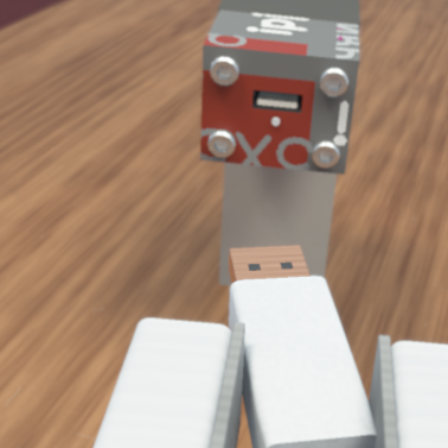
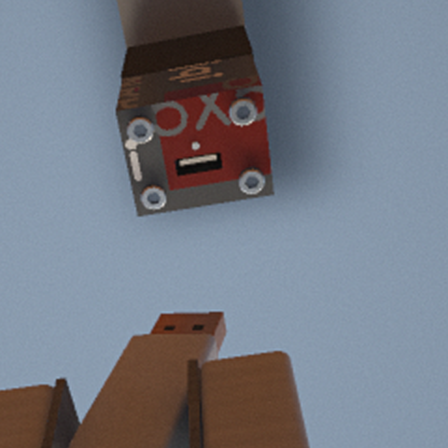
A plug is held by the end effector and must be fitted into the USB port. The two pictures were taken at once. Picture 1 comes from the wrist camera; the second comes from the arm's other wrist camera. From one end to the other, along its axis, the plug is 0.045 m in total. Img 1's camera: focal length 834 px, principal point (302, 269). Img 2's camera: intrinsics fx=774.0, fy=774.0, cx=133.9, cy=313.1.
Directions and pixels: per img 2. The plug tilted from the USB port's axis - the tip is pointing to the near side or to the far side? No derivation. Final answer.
Far side
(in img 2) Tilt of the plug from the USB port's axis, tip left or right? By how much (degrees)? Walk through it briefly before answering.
Tip at (193, 322)
30 mm back along its center line: (146, 421)
If it were straight, that would be at (197, 430)
The difference has a component of 50.1 px left
At about 6.64 px/mm, that's 50.1 / 6.64 = 7.5 mm
Its rear end leans asin(7.5 / 30) = 14° that way, so its tip points right
Final answer: Right, 14°
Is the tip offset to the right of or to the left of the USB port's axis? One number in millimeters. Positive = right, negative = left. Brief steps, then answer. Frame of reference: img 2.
Tip at (193, 322), USB port at (198, 164)
Gap along the axis ≈ 74.8 mm
Pushed straight in, it lands at (188, 170)
Its miss has a component of 10.9 px left
Scale that way ≈ 3.8 px/mm
Offset = 10.9 / 3.8 = 2.9 mm
Final answer: -2.9
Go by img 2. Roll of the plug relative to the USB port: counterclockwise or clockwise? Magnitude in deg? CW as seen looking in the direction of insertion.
Counterclockwise, 1°
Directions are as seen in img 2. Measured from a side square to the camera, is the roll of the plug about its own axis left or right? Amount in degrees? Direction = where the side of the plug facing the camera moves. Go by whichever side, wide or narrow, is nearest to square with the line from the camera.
Left, 31°
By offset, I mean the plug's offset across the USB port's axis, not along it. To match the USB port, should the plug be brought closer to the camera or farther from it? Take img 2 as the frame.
Closer
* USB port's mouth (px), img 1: (277, 101)
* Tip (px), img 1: (264, 257)
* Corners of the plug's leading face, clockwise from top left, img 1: (229, 247), (300, 244), (298, 266), (228, 269)
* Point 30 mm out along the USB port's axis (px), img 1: (267, 151)
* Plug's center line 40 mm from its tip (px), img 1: (312, 436)
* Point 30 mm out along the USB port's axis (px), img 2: (201, 211)
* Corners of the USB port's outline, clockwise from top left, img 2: (174, 159), (220, 151), (222, 168), (177, 176)
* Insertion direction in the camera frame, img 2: [0.05, -0.53, 0.85]
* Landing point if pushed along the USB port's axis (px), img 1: (289, 98)
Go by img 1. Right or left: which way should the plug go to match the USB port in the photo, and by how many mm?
Left, 2.9 mm
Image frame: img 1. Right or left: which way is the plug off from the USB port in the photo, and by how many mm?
Right, 2.9 mm
